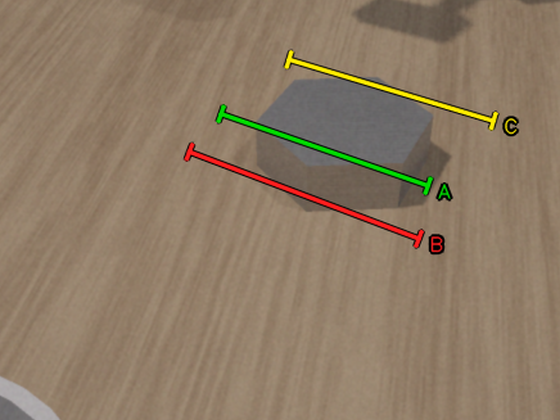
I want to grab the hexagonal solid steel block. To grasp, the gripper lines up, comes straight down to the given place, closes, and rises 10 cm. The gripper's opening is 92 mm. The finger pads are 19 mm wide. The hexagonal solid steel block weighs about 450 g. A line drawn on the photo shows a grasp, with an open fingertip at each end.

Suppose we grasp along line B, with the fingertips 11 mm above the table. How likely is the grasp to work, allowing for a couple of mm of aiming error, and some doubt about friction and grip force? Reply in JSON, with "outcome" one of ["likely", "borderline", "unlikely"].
{"outcome": "unlikely"}
